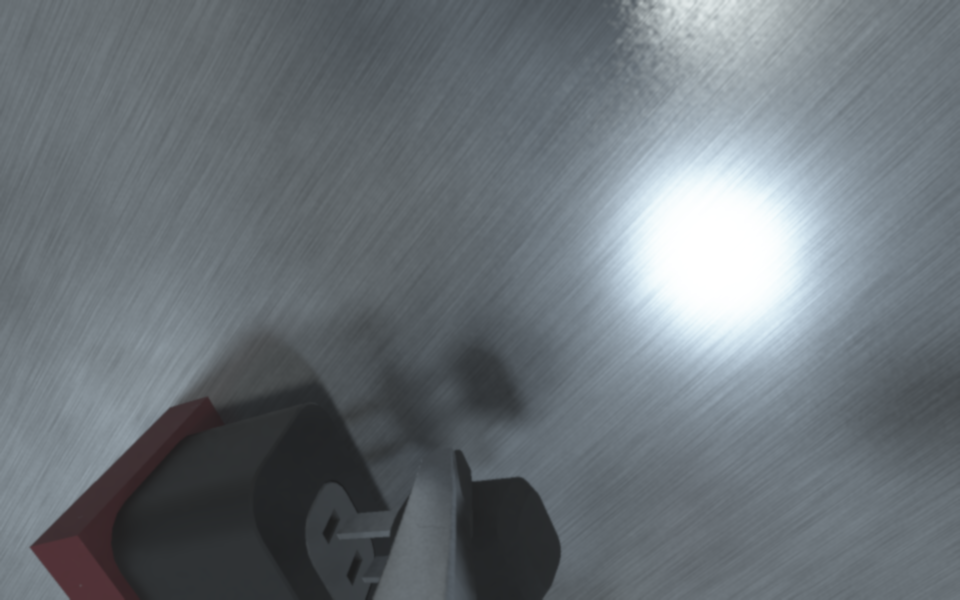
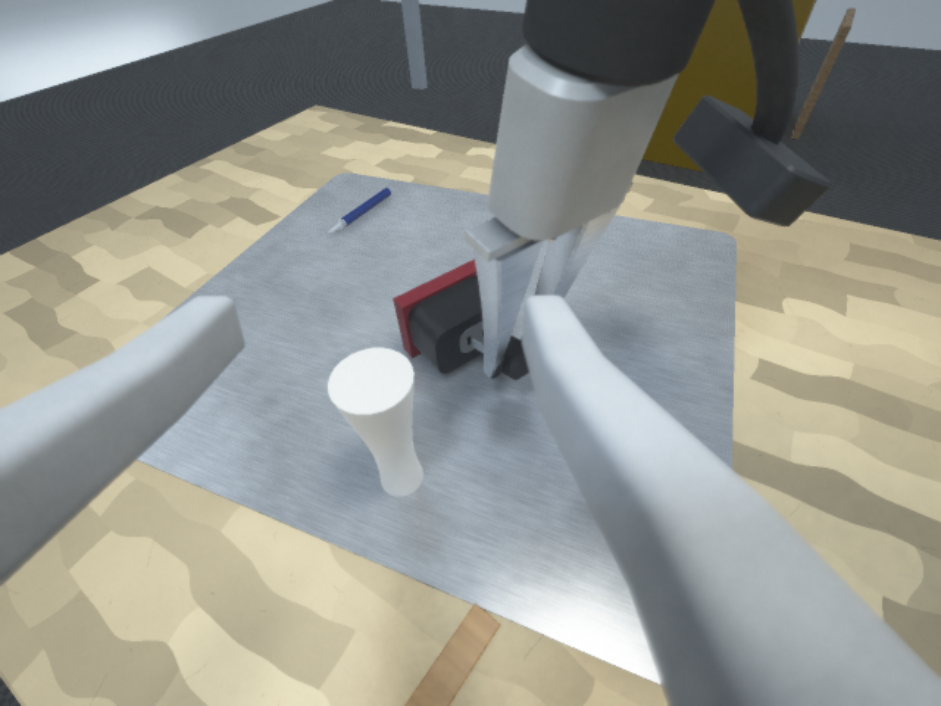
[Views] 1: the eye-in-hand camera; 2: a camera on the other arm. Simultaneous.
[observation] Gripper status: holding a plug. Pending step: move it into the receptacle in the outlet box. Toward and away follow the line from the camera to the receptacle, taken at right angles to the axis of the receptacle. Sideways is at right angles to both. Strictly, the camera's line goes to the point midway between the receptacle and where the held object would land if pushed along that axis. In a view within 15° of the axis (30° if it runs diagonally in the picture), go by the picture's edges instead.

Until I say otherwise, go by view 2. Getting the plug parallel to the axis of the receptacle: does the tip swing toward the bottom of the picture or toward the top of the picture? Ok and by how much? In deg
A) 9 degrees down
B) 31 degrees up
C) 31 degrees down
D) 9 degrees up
D
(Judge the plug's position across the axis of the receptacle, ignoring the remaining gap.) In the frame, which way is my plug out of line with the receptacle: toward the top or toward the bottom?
top
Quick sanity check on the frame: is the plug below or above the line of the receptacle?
Above
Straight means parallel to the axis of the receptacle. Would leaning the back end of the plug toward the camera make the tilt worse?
Yes
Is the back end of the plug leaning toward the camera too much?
Yes
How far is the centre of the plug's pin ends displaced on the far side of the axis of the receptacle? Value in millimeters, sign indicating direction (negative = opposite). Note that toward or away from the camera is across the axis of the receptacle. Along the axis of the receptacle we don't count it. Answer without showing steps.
-1
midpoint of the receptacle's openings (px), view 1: (343, 546)
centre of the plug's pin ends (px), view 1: (356, 548)
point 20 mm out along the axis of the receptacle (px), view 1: (421, 530)
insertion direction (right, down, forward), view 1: [-0.93, 0.28, 0.25]
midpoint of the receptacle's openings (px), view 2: (476, 336)
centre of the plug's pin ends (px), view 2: (480, 338)
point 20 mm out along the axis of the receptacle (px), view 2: (494, 353)
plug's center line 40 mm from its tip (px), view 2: (520, 361)
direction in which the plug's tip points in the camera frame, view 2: [-0.61, -0.37, 0.70]
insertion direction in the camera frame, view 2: [-0.60, -0.57, 0.56]
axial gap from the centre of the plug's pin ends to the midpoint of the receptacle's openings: 4 mm
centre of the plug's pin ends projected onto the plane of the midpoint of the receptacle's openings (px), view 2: (476, 335)
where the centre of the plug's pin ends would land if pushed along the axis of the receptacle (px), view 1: (341, 551)
